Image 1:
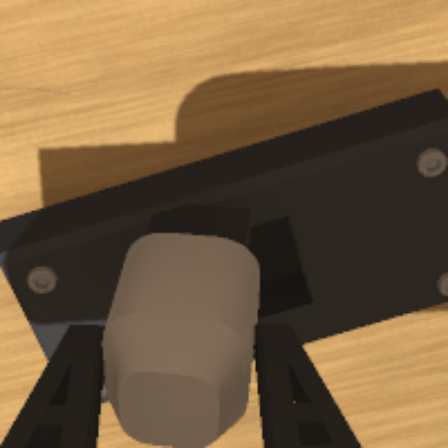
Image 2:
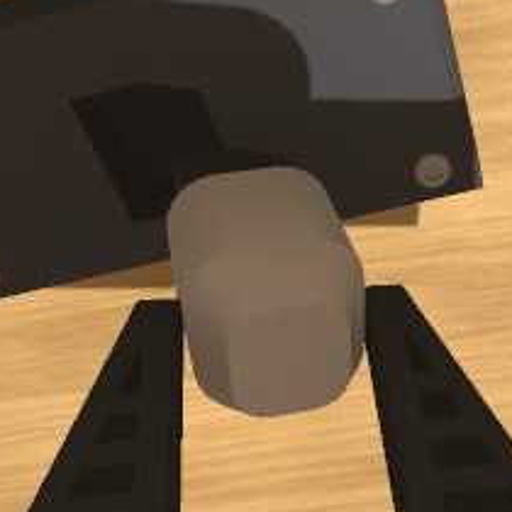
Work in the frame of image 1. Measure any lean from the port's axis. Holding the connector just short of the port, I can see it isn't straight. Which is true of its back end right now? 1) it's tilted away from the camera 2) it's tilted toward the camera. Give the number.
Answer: 1
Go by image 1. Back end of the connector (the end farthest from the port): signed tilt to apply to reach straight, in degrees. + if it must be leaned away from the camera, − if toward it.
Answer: -2°
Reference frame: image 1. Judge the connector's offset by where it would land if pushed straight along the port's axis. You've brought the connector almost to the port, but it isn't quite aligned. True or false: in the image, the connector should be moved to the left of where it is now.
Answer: False
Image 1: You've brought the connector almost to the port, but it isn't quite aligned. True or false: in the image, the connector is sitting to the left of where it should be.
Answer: True
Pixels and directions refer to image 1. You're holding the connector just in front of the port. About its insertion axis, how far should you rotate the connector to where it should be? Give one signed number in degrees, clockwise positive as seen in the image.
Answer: -16°
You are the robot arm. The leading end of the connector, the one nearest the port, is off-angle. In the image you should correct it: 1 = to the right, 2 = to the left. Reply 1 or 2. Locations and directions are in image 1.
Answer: 2
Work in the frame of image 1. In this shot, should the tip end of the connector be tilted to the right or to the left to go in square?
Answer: It should be tilted to the left.
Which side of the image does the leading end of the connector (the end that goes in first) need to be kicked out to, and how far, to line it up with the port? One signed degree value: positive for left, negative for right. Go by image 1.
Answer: 15°
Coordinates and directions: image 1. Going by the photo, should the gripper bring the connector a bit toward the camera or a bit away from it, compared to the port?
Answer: A bit away from the camera, 9 mm.
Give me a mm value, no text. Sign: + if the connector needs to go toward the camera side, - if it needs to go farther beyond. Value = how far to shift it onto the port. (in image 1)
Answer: -9
